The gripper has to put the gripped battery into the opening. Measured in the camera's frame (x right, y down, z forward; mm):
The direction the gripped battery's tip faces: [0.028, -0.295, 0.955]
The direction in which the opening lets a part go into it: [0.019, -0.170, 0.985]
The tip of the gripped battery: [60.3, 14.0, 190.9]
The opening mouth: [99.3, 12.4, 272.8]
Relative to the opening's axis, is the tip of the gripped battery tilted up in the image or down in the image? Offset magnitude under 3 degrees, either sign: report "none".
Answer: Up
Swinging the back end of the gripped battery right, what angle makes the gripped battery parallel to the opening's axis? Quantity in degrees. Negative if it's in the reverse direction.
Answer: 1
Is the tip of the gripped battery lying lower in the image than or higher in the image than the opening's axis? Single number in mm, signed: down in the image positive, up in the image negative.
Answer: -12
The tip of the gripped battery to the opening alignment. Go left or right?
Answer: Right
